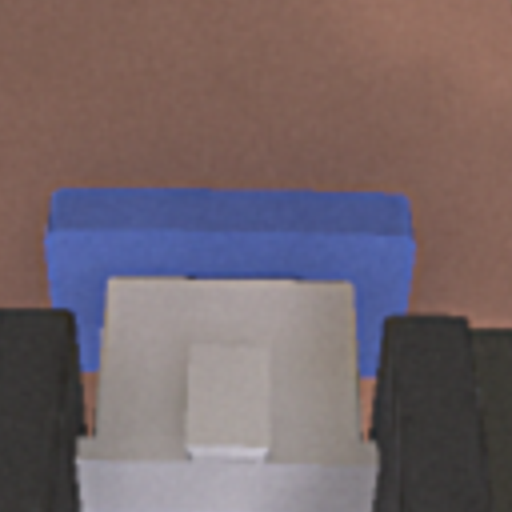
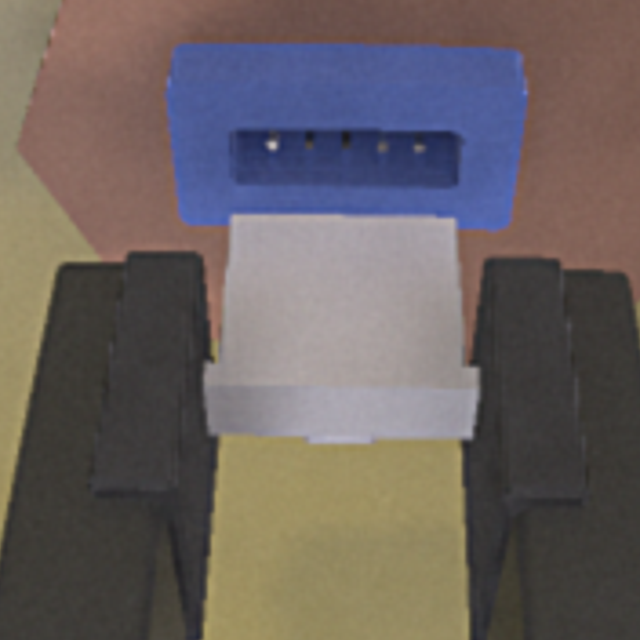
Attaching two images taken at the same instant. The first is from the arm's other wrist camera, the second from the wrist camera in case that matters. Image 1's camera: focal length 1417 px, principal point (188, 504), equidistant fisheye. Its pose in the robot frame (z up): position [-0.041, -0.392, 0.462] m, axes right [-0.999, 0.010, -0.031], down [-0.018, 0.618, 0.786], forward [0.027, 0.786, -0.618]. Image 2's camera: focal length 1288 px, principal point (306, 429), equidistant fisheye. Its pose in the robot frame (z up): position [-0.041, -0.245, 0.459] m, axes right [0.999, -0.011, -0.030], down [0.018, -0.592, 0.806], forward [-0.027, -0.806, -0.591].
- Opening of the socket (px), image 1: (229, 306)
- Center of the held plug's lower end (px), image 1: (230, 303)
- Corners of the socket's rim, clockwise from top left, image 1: (108, 276), (350, 280), (344, 336), (112, 332)
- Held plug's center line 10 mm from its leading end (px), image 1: (228, 403)
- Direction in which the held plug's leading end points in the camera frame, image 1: [0.03, -0.79, 0.61]
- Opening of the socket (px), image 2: (345, 158)
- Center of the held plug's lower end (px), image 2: (343, 237)
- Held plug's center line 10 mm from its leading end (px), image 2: (342, 330)
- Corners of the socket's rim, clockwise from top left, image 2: (228, 128), (464, 132), (458, 189), (232, 185)
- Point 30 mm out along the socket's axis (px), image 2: (340, 463)
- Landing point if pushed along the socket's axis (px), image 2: (344, 199)
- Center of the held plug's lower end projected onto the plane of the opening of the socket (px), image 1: (230, 263)

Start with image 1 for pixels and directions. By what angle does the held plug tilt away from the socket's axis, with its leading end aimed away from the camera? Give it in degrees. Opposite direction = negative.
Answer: 0

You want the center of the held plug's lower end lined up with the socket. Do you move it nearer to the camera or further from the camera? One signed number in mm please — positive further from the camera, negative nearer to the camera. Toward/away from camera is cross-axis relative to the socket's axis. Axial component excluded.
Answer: 4.6

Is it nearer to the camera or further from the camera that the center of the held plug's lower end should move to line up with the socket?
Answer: Further

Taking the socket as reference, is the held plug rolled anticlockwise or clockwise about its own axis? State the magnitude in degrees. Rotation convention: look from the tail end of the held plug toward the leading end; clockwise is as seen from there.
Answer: 0°

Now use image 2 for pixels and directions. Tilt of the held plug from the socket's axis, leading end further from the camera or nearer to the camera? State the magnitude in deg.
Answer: 0°
